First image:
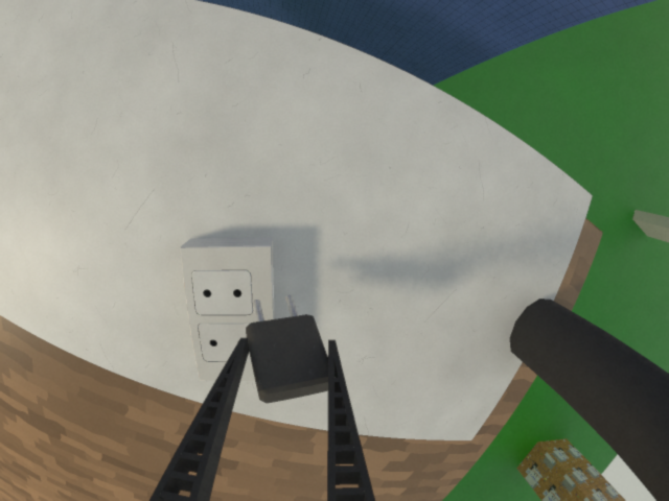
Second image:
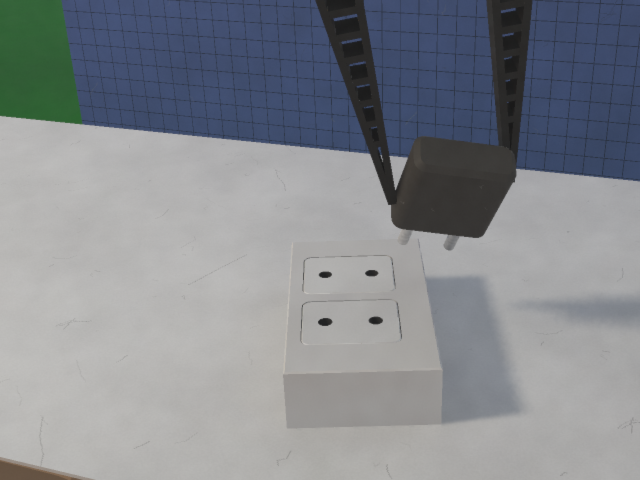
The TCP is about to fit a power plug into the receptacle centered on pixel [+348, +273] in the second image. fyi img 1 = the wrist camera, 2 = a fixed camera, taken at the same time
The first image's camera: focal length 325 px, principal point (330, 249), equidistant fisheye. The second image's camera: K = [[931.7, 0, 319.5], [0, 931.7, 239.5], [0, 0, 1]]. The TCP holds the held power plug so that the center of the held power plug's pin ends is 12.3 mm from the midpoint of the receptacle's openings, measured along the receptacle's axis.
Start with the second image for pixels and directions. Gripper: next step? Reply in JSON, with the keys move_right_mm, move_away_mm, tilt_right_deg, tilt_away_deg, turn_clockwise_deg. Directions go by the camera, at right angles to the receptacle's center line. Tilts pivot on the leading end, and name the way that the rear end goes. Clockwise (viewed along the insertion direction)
{"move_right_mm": -31.3, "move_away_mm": -2.8, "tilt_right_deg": -12, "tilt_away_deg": 29, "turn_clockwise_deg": 0}
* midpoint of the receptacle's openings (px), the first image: (222, 293)
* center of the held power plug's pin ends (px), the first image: (272, 299)
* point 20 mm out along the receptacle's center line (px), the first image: (216, 306)
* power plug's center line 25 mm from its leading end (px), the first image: (282, 335)
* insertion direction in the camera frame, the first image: [-0.15, -0.24, 0.96]
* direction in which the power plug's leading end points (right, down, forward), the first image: [-0.30, -0.67, 0.68]
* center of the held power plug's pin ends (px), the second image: (425, 243)
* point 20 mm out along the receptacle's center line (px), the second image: (347, 230)
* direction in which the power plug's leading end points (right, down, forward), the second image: [-0.15, 0.53, 0.83]
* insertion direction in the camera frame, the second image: [0.04, 0.88, 0.48]
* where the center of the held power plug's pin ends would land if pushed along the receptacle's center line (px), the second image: (425, 270)
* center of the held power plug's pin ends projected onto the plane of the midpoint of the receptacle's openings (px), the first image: (273, 291)
